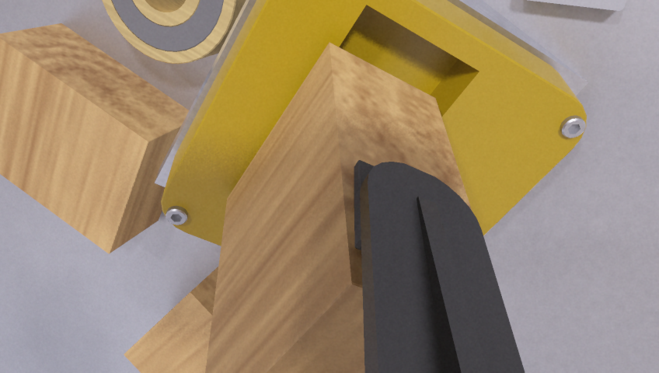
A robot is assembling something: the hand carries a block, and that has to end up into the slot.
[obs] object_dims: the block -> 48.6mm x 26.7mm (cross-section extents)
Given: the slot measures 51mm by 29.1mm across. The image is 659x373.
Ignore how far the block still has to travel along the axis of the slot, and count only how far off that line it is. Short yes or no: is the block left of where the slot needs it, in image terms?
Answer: Yes
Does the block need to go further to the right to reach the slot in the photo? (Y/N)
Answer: Y
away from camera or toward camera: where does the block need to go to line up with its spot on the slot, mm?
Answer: toward camera, 4 mm
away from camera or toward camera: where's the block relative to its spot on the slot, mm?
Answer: away from camera, 4 mm
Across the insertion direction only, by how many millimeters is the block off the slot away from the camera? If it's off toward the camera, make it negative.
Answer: +4 mm
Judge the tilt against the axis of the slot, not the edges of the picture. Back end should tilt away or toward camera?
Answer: toward
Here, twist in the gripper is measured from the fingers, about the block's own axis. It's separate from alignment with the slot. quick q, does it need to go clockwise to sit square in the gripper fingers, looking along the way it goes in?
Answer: no
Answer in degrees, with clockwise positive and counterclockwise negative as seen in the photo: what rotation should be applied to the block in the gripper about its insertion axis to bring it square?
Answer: -5°
